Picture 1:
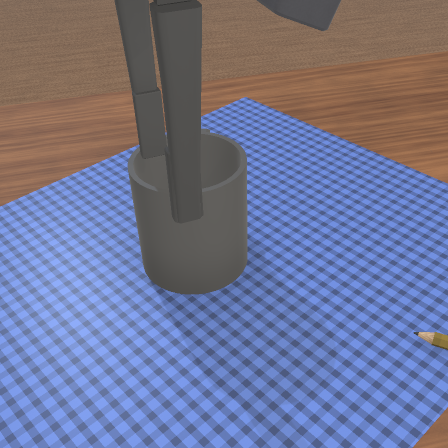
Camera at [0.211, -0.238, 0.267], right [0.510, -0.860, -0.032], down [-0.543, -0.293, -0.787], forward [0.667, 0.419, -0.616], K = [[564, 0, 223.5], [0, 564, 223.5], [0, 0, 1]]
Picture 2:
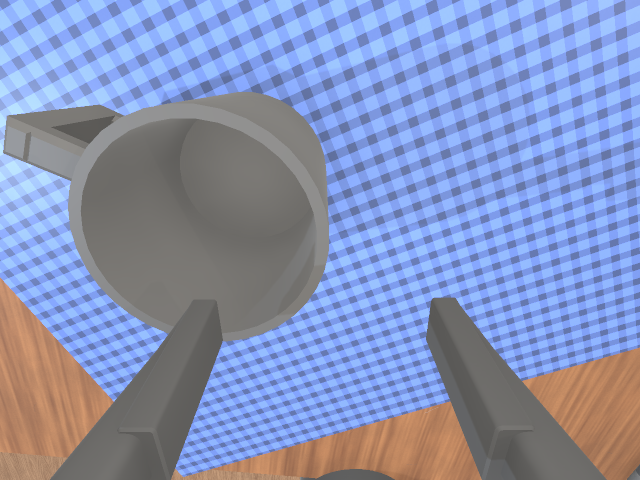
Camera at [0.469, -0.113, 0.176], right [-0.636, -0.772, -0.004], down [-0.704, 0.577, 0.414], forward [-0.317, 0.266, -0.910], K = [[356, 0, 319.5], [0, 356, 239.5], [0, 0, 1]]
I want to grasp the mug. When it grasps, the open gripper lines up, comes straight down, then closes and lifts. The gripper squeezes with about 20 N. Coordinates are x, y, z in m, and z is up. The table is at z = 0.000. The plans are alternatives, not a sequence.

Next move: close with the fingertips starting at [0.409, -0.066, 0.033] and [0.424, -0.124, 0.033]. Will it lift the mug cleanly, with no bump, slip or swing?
No.

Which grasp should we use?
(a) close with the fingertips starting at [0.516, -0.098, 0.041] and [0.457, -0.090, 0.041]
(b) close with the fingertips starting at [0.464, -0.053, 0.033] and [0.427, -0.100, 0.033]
(b)

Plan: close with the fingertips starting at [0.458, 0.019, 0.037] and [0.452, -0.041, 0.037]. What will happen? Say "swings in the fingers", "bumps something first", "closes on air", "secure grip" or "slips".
secure grip
